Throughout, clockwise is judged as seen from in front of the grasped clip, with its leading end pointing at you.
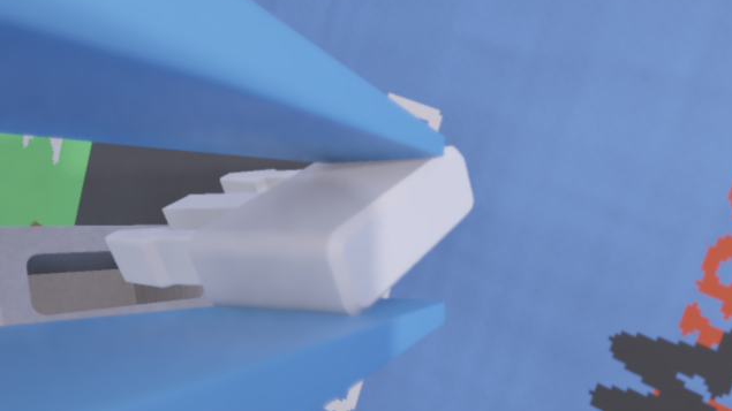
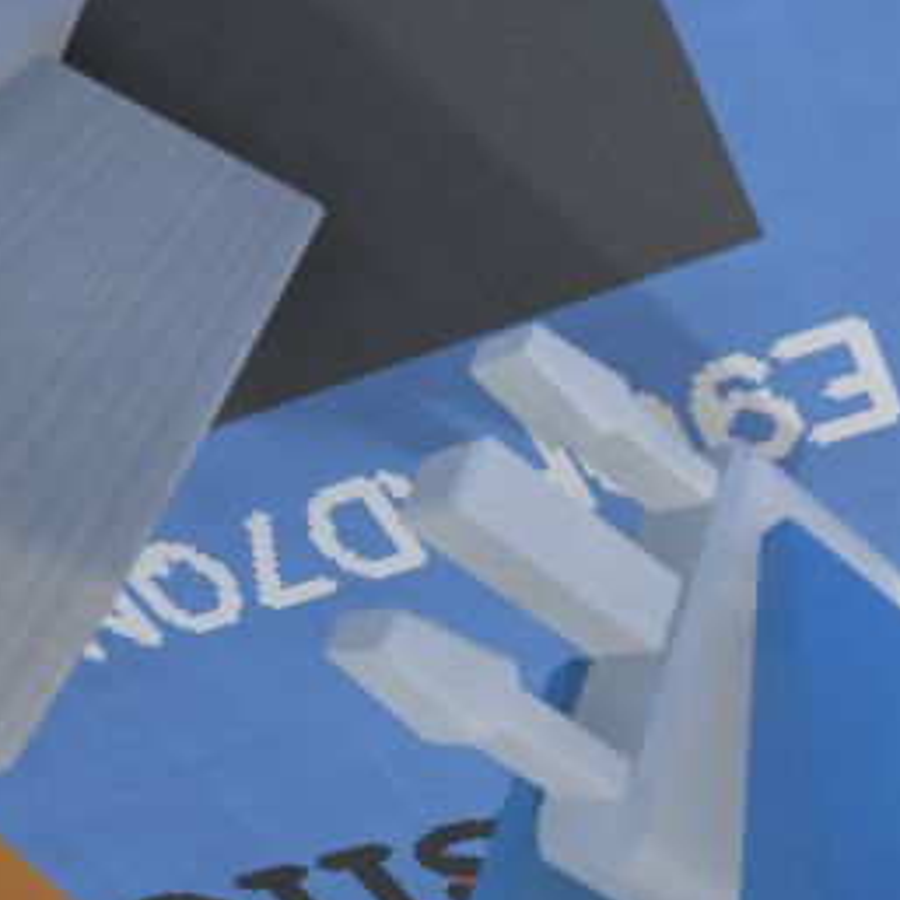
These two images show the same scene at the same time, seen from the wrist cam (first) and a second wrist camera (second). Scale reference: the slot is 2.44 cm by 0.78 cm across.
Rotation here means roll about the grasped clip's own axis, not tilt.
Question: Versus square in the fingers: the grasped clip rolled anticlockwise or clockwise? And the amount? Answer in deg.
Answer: 26° clockwise
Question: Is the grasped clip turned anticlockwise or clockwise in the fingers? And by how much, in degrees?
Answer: 26° clockwise
